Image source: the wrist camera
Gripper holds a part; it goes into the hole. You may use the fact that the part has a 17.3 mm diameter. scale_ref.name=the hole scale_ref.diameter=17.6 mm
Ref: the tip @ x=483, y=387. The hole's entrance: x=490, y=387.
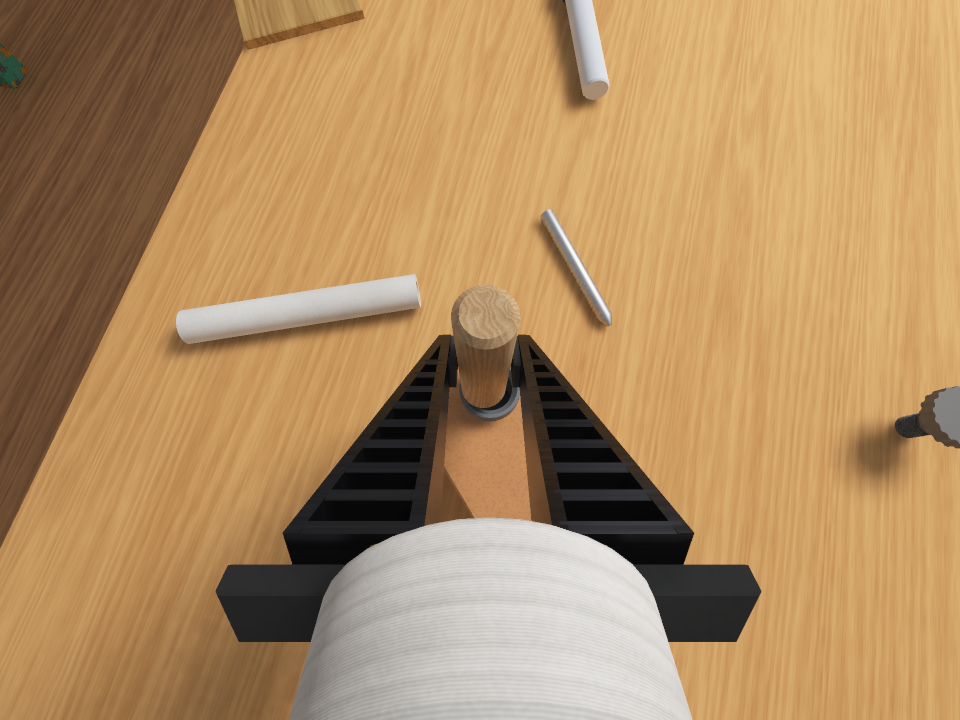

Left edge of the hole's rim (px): x=467, y=387
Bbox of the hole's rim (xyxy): [467, 366, 512, 409]
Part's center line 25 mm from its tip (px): x=484, y=370
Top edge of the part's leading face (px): x=483, y=371
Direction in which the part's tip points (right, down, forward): [0.00, 0.28, 0.96]
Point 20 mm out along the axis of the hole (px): x=489, y=374

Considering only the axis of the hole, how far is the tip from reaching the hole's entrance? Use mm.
Hard to tell when looking along the axis: roughly 0 to 14 mm. A look from the side would settle it.
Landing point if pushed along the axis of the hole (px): x=483, y=387
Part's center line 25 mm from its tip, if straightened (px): x=482, y=370

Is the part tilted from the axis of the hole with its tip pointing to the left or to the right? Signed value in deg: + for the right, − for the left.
-1.4

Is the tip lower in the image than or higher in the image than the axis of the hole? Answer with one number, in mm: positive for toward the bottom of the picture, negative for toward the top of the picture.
0.0

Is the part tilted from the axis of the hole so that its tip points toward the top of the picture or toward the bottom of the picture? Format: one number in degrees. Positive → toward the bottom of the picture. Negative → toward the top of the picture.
-0.1
